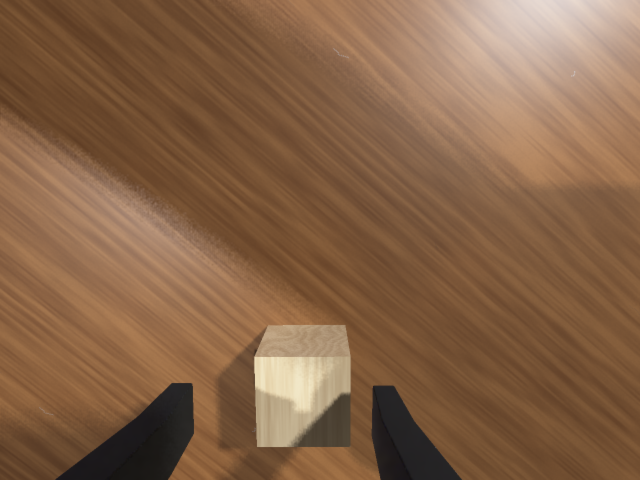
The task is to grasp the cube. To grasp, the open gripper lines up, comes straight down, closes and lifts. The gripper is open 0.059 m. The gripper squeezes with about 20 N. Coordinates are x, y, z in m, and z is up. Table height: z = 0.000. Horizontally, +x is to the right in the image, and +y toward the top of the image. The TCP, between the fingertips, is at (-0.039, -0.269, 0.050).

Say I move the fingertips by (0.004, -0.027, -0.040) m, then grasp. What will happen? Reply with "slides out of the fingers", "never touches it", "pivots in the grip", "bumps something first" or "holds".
holds

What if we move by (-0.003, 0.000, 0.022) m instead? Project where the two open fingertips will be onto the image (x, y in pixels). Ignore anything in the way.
(157, 452) and (372, 455)

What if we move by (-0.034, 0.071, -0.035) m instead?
(130, 193) and (277, 195)

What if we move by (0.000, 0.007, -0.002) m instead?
(195, 385) and (371, 387)
